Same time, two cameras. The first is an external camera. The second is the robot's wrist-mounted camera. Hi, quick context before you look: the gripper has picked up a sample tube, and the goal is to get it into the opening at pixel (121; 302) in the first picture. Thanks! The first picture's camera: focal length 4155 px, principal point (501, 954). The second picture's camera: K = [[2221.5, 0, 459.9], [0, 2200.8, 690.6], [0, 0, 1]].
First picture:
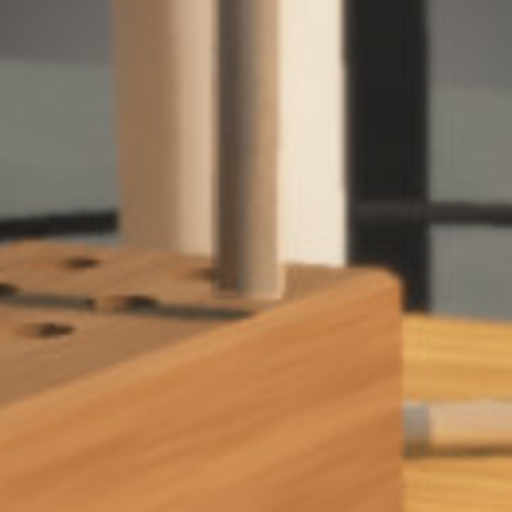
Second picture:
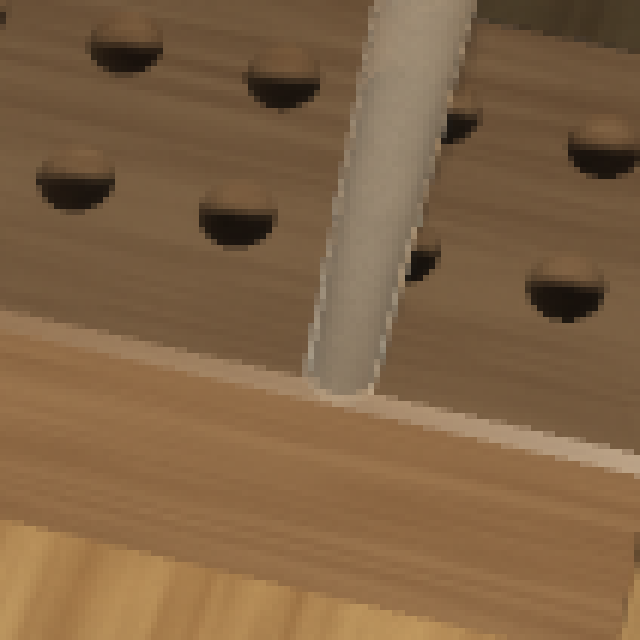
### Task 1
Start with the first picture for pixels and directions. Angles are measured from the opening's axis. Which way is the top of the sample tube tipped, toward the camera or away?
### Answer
away
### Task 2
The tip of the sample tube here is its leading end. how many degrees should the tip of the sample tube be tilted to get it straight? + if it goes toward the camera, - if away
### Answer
-9°
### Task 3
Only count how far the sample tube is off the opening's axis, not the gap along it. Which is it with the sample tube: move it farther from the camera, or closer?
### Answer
Move it farther from the camera, 10.3 mm.
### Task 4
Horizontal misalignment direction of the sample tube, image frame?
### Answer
right
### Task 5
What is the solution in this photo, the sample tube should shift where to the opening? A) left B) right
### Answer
A
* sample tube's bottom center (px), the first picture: (246, 299)
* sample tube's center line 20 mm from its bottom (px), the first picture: (247, 116)
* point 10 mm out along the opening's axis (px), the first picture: (118, 213)
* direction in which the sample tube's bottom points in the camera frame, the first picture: [-0.02, 0.98, 0.18]
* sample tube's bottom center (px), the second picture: (340, 374)
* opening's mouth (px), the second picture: (400, 250)
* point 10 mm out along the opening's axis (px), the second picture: (398, 201)
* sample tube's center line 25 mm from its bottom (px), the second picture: (368, 251)
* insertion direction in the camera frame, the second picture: [0.00, 0.34, 0.94]
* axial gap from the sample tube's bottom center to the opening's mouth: 0.0020 m
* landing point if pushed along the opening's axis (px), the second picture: (341, 382)
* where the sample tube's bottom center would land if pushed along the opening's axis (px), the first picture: (247, 316)
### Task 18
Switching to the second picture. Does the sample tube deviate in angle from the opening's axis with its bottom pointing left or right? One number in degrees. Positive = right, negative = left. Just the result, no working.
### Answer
-9
